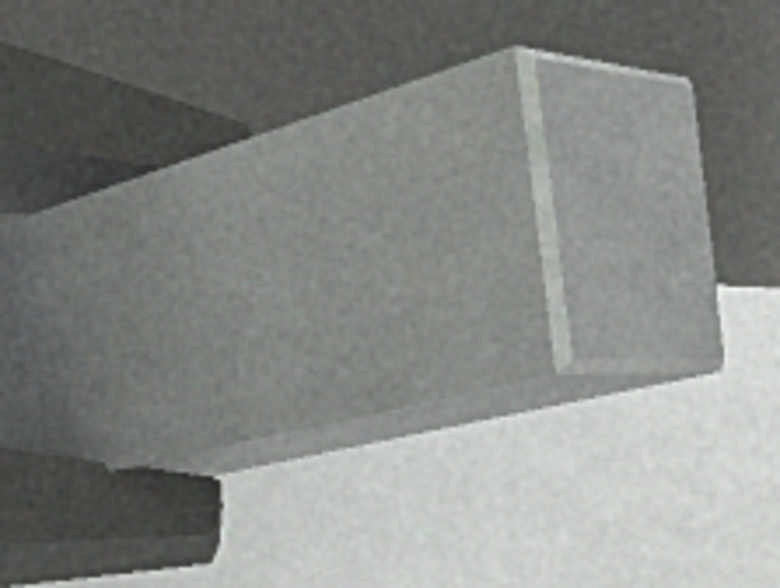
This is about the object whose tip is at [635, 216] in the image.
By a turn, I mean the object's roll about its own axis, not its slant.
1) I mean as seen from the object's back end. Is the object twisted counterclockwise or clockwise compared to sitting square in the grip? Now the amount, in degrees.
clockwise, 19.4°
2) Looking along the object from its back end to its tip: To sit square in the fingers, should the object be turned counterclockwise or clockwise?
counterclockwise
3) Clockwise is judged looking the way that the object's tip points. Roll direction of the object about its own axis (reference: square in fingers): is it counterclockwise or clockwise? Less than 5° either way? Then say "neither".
clockwise
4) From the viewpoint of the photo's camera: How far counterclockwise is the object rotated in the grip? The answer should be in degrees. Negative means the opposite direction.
19.4
